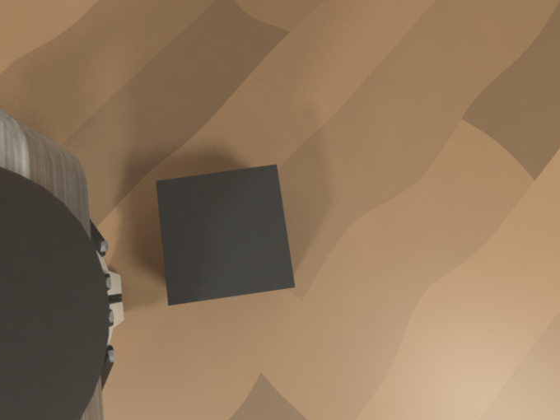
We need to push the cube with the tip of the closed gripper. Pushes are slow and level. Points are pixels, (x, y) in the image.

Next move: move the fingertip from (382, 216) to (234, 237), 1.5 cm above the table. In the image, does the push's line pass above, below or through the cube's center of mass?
Through it

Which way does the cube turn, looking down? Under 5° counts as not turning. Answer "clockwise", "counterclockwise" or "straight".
straight
